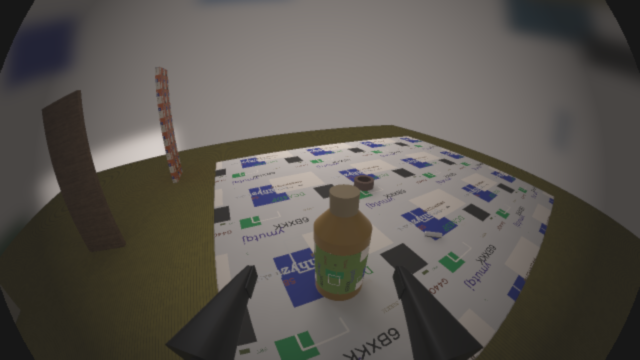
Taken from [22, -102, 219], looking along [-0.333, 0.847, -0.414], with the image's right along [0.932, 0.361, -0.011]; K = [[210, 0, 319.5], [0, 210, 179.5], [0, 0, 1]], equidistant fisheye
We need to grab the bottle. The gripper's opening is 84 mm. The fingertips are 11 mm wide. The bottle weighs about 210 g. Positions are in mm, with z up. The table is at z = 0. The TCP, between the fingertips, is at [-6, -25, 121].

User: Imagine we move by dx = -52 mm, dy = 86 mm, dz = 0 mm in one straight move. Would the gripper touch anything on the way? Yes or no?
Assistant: Yes

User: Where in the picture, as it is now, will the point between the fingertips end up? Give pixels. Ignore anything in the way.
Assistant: [305, 194]
